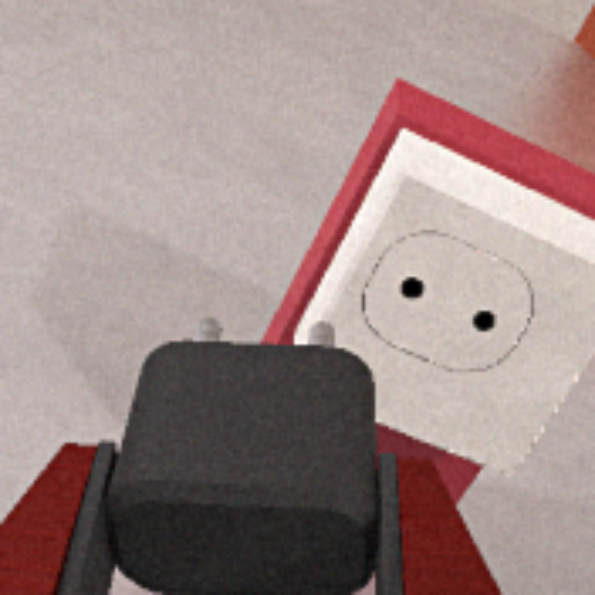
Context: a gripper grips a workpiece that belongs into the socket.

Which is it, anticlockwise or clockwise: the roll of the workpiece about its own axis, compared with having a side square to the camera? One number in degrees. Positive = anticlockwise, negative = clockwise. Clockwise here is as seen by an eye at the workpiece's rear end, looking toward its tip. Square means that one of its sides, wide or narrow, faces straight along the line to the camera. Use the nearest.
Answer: 6
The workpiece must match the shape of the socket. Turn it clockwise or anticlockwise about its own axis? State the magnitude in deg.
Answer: 24° clockwise
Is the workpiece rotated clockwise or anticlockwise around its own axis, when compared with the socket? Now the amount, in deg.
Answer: 24° anticlockwise
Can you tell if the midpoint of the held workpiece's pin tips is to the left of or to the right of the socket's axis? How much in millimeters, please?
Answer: 35.5 mm left
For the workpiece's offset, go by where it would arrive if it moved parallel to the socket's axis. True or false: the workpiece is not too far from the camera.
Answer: True
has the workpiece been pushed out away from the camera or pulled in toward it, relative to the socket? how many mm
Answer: pulled in toward the camera, 25.4 mm
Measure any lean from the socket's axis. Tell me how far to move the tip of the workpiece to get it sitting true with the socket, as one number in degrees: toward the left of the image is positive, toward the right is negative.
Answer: -3°
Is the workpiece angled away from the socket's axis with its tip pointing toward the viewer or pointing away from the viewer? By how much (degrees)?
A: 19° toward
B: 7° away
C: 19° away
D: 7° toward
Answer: D
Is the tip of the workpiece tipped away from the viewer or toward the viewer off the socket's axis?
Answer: toward
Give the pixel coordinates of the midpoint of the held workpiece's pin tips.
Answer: [265, 328]
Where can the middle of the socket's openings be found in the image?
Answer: [448, 304]
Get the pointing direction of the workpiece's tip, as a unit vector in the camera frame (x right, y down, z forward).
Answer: [-0.01, -0.45, 0.89]
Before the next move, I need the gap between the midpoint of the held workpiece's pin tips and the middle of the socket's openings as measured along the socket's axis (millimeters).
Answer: 63.5
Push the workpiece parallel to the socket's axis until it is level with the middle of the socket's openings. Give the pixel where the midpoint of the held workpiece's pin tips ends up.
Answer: [298, 195]
